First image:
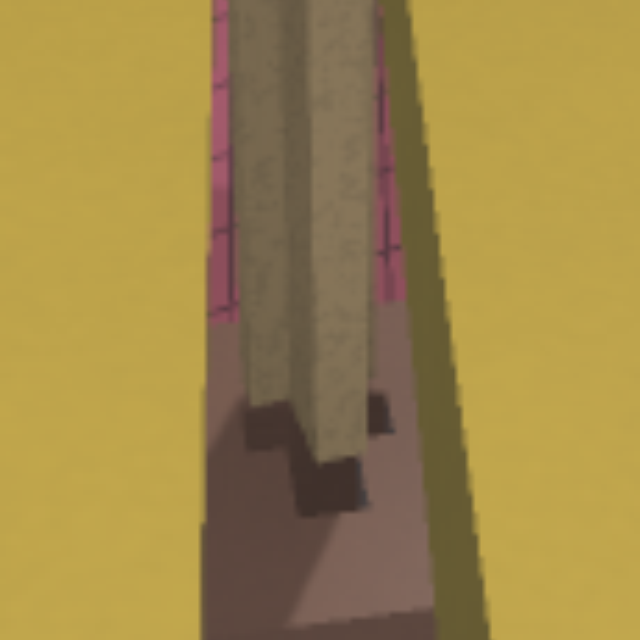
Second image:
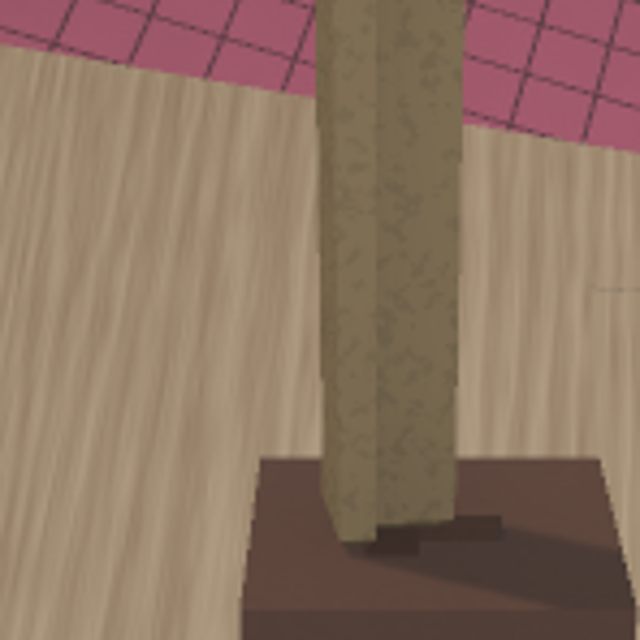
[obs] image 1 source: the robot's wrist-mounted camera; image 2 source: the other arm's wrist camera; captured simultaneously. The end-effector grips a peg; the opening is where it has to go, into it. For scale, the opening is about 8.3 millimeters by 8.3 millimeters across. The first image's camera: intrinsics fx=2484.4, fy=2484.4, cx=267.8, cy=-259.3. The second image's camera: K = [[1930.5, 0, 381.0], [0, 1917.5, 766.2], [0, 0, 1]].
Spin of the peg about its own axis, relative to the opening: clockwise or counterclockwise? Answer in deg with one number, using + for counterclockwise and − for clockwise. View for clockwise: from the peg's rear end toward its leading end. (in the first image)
9
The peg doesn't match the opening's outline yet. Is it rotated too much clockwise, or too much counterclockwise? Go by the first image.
It's rotated too much counterclockwise.
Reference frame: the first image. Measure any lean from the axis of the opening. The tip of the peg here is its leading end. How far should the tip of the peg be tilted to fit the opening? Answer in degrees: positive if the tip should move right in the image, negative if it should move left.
+2°
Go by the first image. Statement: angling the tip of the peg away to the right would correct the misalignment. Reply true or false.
true
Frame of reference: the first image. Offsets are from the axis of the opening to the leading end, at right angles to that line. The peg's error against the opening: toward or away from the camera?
Away
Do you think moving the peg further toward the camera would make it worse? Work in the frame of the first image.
No
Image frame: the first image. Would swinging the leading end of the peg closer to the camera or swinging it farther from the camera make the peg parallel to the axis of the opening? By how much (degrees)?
0°
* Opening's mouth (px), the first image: (323, 455)
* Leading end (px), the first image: (321, 417)
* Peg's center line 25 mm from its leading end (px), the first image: (316, 63)
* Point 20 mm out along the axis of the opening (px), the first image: (307, 178)
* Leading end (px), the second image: (390, 522)
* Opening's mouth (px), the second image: (433, 527)
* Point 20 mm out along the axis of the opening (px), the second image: (439, 195)
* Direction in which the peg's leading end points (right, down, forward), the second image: [0.00, 0.87, 0.50]
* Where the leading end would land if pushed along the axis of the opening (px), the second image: (390, 525)
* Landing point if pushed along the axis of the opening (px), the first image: (322, 420)
